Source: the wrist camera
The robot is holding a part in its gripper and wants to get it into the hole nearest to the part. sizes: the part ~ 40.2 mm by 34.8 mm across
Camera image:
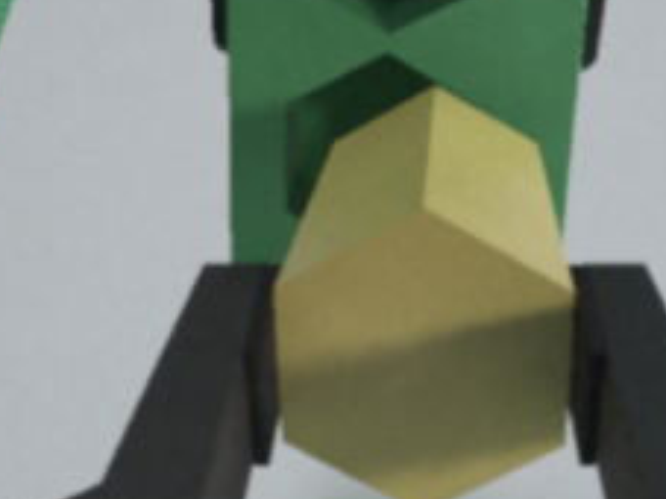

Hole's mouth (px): (383, 162)
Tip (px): (435, 198)
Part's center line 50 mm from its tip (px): (428, 303)
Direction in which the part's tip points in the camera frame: [0.03, -0.34, 0.94]
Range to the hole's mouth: 21.7 cm
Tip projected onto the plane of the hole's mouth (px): (435, 181)
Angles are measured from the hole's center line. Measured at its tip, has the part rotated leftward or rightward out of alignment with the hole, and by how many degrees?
Rightward, 1.8°
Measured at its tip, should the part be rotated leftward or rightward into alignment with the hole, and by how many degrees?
Leftward, 1.8°
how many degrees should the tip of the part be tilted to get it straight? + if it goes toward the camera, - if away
+5.4°
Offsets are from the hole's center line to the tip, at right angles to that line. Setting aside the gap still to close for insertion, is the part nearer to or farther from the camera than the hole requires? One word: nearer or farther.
farther
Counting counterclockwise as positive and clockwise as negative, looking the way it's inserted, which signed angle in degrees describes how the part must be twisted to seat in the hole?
-2.9°
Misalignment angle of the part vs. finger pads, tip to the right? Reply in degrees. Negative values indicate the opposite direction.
1.6
